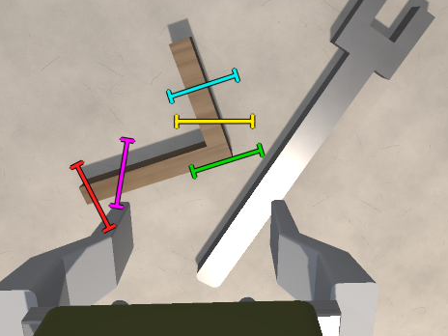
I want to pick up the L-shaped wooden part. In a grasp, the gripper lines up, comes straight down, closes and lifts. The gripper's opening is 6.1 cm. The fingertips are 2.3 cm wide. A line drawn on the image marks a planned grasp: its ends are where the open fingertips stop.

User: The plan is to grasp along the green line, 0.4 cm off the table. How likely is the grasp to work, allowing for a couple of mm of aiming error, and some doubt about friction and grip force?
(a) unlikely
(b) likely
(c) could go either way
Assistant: a
